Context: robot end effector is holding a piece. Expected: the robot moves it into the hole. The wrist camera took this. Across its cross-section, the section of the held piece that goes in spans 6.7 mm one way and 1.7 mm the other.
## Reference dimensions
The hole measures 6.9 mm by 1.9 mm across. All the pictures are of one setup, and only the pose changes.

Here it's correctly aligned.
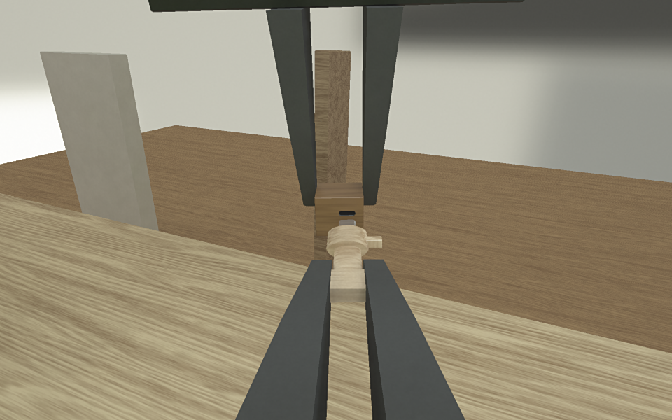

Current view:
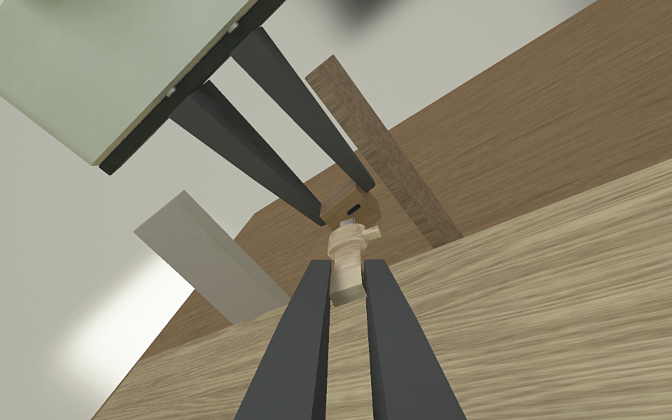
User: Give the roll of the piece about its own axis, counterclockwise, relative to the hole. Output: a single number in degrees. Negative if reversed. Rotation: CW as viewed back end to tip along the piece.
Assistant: -19

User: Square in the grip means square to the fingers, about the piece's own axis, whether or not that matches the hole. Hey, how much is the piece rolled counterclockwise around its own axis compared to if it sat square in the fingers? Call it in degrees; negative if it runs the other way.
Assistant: +21

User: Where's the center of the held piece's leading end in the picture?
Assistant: (347, 221)

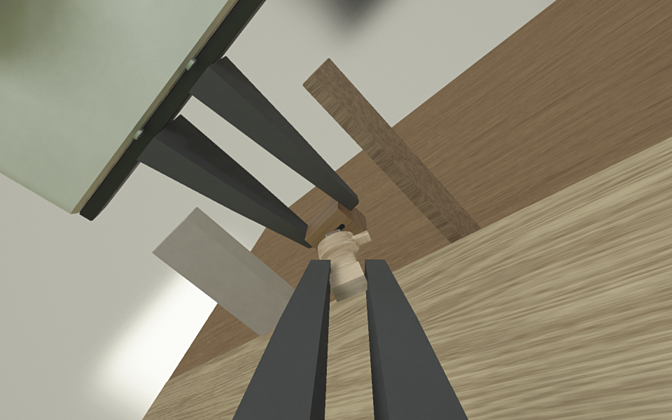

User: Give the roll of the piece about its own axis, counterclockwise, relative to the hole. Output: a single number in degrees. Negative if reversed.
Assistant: -24

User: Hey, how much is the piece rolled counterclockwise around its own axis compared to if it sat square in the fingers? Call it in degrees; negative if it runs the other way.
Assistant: +21

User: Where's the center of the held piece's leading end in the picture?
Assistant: (332, 233)

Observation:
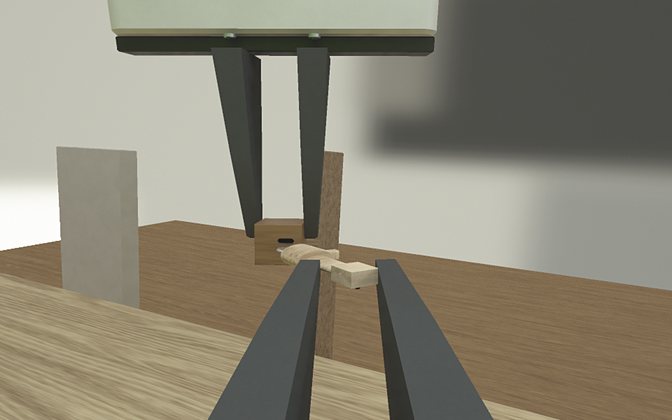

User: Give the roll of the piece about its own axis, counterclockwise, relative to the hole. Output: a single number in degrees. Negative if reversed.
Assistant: -1

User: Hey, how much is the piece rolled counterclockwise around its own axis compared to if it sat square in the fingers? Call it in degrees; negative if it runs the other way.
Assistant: -2

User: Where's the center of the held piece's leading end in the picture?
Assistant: (283, 248)

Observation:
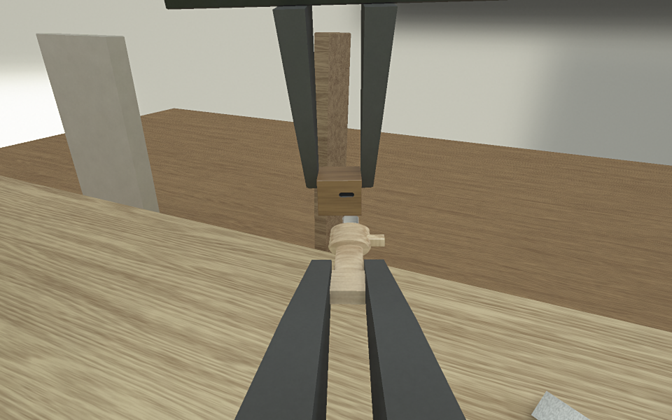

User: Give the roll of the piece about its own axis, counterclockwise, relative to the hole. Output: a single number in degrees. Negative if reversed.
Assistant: 0

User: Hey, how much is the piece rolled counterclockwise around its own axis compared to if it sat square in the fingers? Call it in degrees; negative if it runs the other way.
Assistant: 0

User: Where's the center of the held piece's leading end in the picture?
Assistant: (350, 217)

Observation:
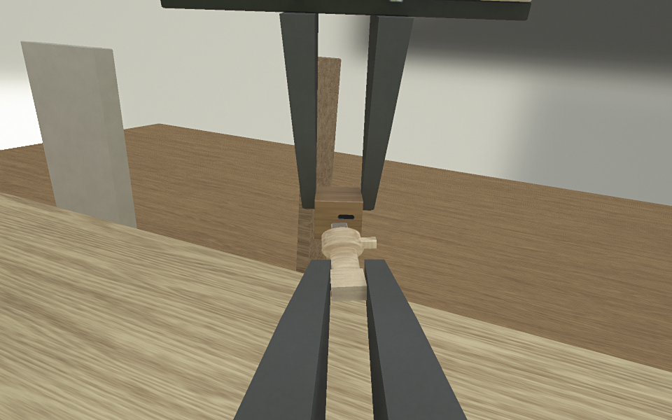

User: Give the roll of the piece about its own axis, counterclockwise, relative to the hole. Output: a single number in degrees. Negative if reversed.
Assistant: +3

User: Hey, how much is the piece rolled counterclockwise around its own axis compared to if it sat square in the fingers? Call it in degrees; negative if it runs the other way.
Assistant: 0

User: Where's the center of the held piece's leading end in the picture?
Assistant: (339, 224)

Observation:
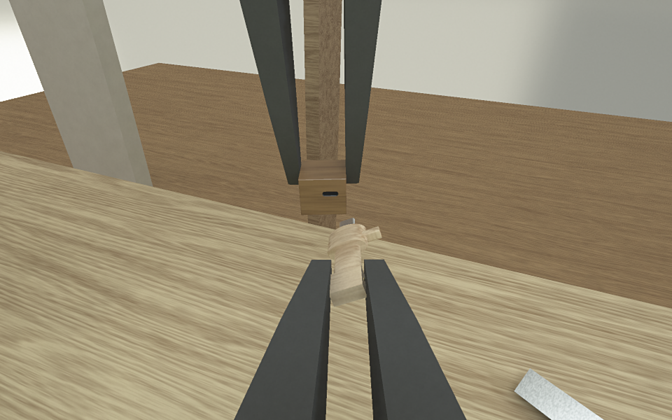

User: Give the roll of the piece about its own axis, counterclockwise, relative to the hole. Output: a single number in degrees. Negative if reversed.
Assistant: +19

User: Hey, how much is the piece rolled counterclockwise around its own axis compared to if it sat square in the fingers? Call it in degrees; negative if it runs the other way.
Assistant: +19

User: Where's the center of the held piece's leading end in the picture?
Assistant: (347, 221)

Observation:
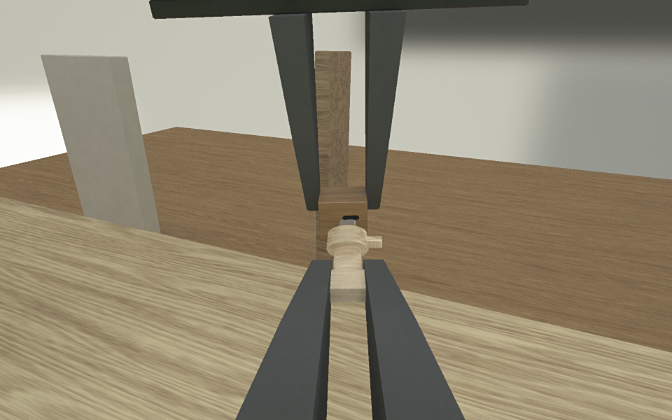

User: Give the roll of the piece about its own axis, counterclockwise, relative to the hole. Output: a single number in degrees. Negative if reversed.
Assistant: -1

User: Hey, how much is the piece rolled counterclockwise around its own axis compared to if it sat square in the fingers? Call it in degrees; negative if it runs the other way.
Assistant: 0

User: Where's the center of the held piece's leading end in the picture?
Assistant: (347, 221)
